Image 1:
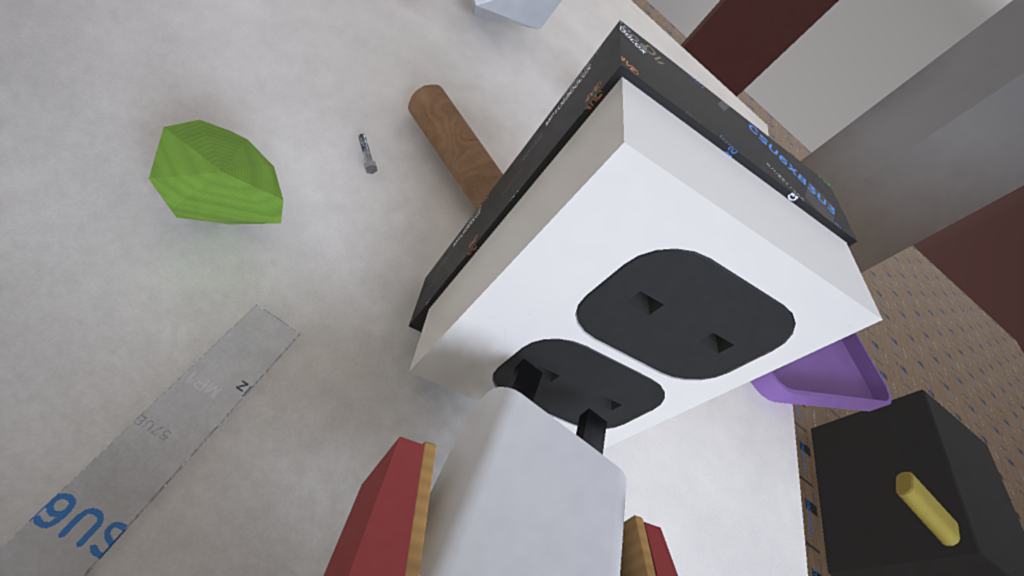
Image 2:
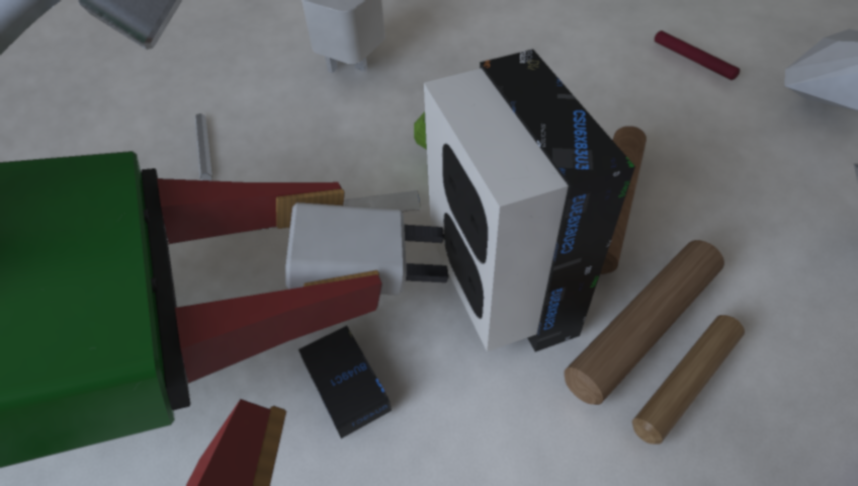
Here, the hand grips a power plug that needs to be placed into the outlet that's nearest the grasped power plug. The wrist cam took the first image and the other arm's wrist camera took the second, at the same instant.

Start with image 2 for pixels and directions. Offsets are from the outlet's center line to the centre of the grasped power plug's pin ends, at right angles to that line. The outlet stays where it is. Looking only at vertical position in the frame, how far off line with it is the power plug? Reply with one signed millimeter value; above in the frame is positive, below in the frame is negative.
+7.0 mm

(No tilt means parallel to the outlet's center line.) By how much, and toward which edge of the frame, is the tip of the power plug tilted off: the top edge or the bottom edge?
20° toward the bottom edge

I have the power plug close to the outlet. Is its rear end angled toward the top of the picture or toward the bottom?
Top

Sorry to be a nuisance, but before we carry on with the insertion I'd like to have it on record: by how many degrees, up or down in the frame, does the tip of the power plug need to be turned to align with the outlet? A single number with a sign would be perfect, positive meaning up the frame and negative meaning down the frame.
+20°

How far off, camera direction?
1.8 mm too far from the camera.
